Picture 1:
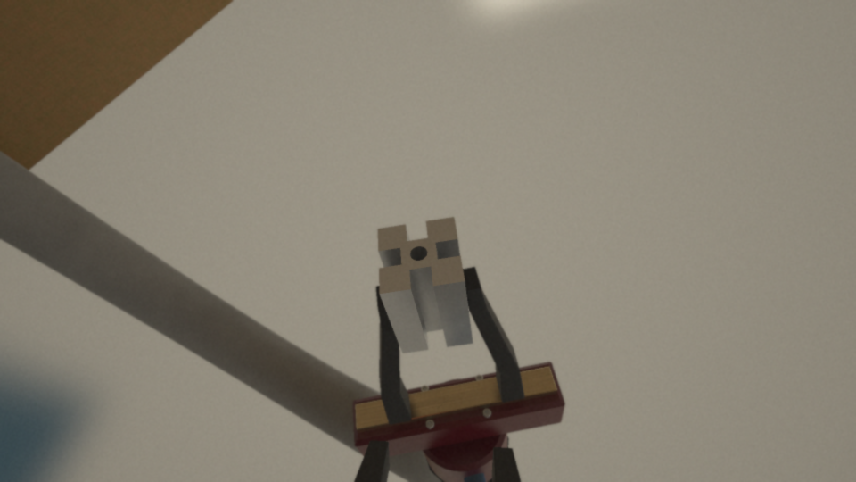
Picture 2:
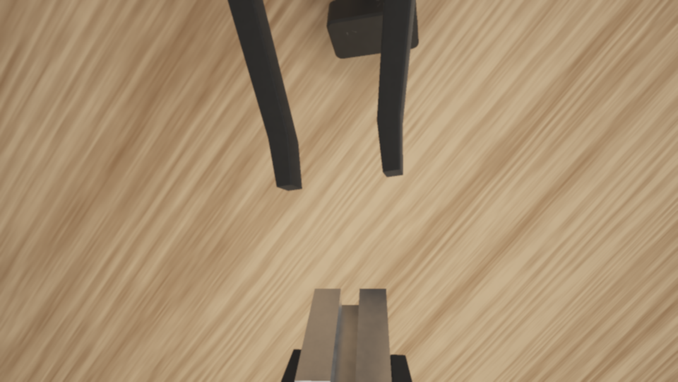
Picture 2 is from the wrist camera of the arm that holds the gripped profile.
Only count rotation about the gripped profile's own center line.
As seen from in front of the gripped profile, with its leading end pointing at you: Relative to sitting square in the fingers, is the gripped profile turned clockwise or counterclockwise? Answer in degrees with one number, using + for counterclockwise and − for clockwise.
-3
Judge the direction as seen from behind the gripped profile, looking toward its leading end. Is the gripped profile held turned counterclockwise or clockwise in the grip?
counterclockwise
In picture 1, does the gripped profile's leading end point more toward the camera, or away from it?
toward
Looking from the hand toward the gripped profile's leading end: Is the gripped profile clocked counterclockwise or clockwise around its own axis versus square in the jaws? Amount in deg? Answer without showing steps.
3° counterclockwise
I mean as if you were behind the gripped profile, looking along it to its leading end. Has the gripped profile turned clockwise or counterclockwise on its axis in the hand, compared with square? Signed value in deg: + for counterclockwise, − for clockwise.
3
